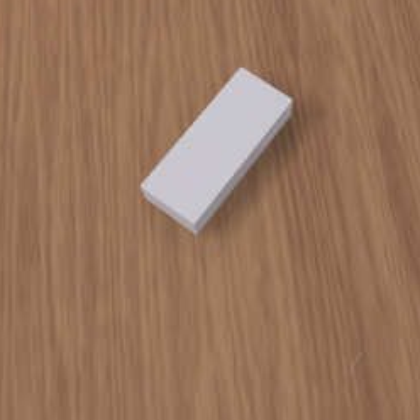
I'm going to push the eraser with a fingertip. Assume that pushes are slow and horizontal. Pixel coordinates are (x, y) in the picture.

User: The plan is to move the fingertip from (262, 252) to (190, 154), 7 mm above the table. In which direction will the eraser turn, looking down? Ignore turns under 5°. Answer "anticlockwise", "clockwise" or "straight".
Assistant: clockwise
